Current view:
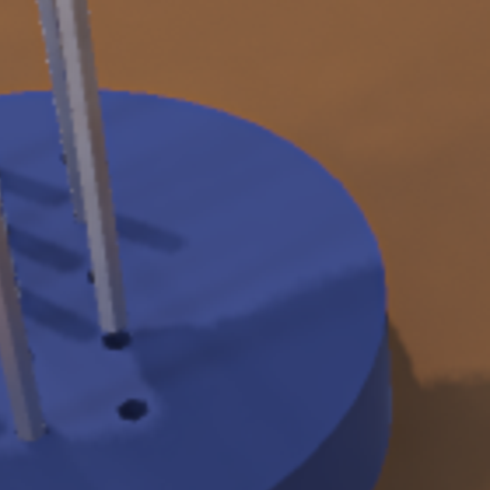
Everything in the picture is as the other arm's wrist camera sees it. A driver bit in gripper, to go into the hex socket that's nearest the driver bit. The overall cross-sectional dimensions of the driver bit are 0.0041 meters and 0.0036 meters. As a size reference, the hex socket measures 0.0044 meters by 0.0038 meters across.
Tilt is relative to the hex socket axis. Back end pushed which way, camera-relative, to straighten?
Toward the camera.

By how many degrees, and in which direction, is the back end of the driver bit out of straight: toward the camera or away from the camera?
7°, away from the camera

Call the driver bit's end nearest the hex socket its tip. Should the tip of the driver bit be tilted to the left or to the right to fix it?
The tip should be tilted to the right.

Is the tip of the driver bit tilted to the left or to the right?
The tip is tilted to the left.

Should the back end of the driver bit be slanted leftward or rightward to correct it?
It should be slanted leftward.
